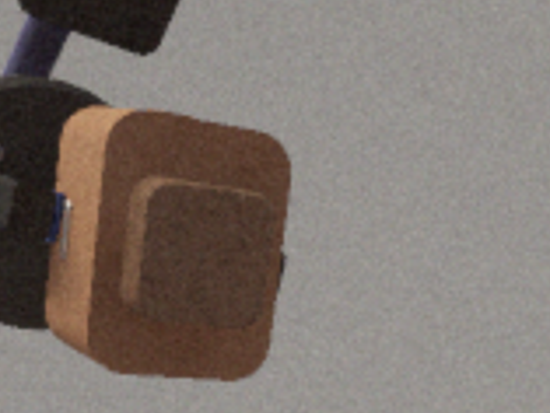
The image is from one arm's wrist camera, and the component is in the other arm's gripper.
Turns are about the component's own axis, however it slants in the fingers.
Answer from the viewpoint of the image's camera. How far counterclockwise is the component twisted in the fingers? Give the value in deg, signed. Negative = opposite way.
7
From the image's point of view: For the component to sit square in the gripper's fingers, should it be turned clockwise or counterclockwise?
clockwise
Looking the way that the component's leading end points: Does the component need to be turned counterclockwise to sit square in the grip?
yes
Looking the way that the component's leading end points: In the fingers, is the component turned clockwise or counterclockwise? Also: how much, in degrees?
7 degrees clockwise
